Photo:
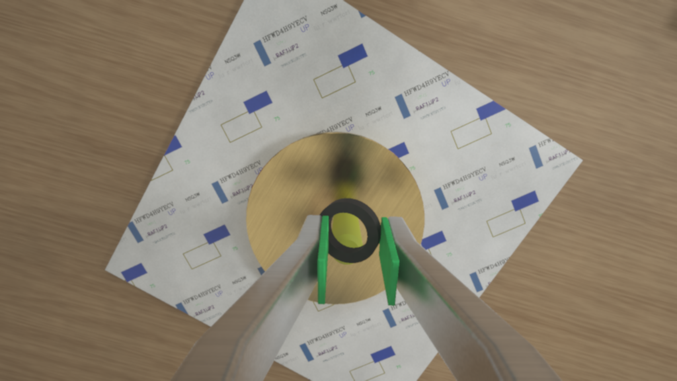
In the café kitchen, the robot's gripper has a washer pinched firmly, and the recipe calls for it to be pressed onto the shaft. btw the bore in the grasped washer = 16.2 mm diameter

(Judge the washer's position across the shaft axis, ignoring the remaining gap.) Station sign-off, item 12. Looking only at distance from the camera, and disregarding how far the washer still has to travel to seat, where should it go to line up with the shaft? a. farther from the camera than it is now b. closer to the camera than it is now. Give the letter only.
a

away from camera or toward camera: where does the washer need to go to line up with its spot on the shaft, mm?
away from camera, 16 mm

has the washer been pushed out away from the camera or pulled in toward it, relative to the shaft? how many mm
pulled in toward the camera, 16 mm

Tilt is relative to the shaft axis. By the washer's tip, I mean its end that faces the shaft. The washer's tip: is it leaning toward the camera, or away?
toward

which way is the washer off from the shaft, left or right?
right

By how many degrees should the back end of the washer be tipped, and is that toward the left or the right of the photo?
21°, toward the right.

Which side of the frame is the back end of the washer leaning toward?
Left
